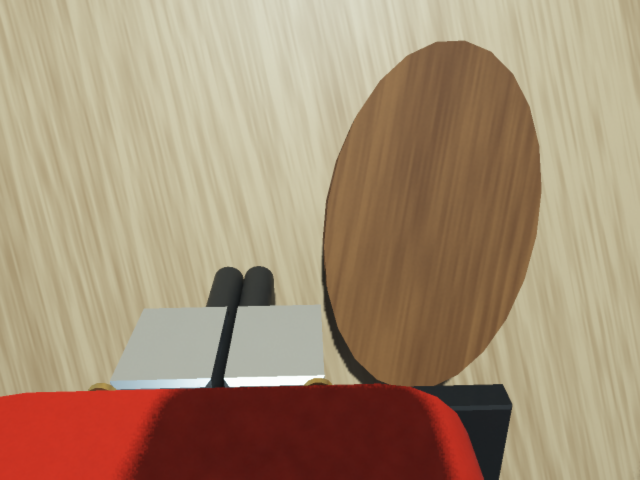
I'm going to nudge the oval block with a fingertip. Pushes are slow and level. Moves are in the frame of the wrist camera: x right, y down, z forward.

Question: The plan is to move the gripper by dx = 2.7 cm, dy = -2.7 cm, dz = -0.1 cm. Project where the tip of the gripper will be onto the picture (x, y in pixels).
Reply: (353, 187)

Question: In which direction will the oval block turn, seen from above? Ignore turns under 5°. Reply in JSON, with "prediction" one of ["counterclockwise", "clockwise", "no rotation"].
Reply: {"prediction": "clockwise"}
